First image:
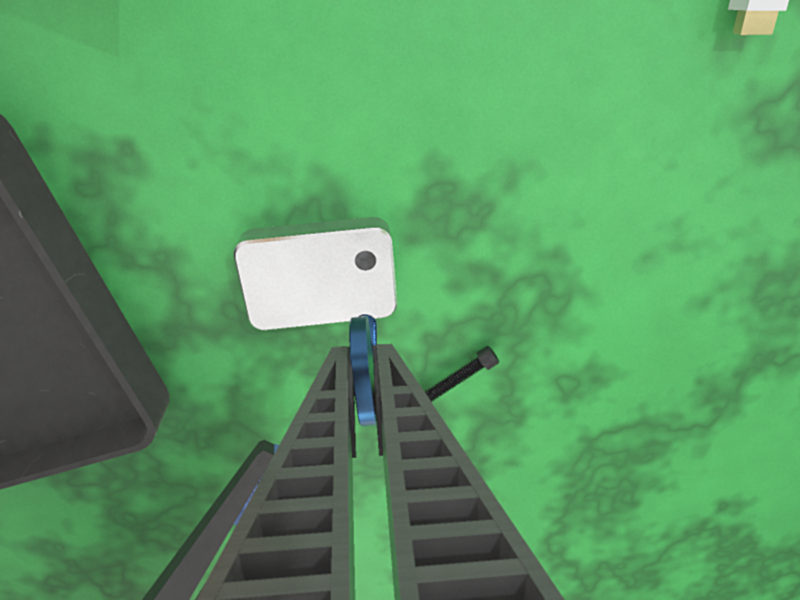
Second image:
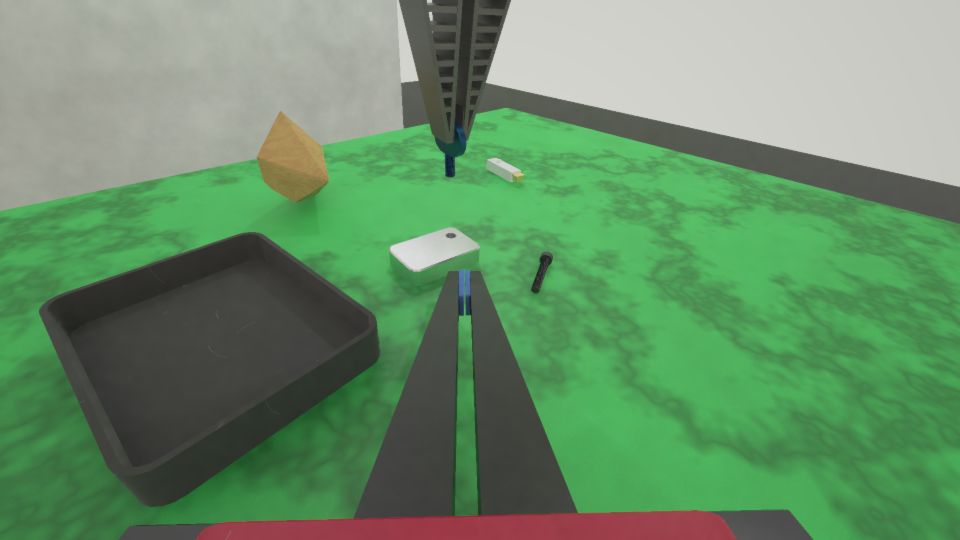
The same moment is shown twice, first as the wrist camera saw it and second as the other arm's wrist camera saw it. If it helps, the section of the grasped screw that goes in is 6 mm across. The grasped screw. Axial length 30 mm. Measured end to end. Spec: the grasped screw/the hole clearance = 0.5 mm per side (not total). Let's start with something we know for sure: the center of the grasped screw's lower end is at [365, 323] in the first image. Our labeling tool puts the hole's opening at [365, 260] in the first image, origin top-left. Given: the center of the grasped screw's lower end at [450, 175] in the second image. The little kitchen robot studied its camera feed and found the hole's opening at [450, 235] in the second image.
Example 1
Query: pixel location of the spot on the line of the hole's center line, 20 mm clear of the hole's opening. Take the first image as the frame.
[367, 289]

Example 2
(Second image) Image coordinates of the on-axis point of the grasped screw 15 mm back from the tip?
[449, 149]

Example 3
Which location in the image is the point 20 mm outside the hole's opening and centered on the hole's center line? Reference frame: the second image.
[451, 206]

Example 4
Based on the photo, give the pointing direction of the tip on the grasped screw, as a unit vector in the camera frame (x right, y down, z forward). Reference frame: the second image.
[-0.02, 0.80, 0.60]

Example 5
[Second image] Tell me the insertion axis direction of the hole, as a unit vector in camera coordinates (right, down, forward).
[-0.05, 0.81, 0.58]

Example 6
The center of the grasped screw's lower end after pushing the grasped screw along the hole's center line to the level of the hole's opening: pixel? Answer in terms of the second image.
[449, 235]

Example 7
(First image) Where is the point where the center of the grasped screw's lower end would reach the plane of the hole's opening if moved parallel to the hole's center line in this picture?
[361, 260]

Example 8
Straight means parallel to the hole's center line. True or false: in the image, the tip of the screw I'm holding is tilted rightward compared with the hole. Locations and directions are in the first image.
True

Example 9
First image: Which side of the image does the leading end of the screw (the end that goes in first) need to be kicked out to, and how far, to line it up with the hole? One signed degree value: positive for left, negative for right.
2°

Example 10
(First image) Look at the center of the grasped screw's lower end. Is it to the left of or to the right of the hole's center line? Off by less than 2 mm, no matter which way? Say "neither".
neither

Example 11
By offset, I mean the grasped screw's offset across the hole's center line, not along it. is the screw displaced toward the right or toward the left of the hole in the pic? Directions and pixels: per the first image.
toward the left

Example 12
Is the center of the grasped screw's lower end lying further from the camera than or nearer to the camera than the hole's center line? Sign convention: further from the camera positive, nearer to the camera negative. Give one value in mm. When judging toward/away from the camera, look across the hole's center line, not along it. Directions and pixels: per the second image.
-0.5

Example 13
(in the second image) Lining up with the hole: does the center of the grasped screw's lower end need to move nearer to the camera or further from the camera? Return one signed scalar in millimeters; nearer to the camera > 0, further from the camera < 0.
-0.5

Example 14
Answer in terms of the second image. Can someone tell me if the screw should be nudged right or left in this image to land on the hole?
It should be nudged right.

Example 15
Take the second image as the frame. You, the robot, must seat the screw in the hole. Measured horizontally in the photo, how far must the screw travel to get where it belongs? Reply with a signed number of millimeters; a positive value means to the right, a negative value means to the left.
+1.1 mm
